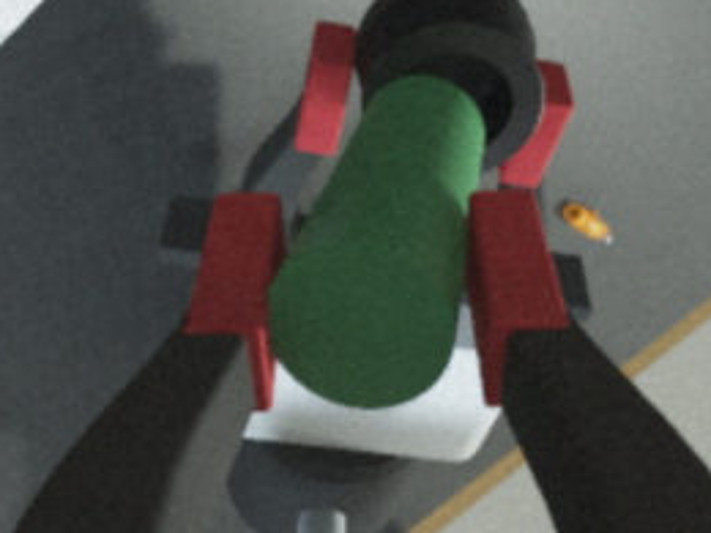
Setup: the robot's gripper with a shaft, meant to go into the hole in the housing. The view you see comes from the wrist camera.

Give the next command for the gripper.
Tilt the shaft's tail end 8° right and 14° away from the camera, pivoting on its tip. Move the shaft 6 mm right and 1 mm towards the camera. Then push it straight in.
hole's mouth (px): [452, 106]
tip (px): [421, 134]
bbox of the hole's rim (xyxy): [392, 53, 513, 156]
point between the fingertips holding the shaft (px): [375, 232]
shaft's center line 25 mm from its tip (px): [403, 190]
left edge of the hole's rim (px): [392, 114]
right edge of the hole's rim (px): [513, 98]
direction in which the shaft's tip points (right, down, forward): [0.16, -0.38, 0.91]
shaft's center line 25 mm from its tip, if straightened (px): [430, 219]
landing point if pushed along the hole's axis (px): [420, 116]
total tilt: 16°
